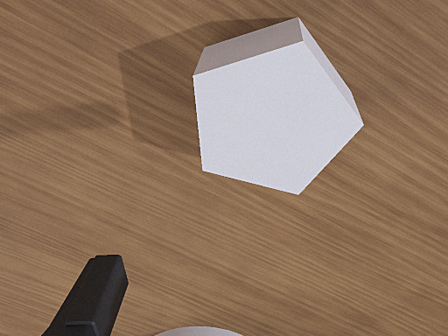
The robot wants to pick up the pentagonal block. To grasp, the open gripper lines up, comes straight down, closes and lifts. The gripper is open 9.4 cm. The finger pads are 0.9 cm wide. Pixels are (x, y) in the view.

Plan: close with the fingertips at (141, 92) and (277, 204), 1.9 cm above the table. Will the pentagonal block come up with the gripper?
No.
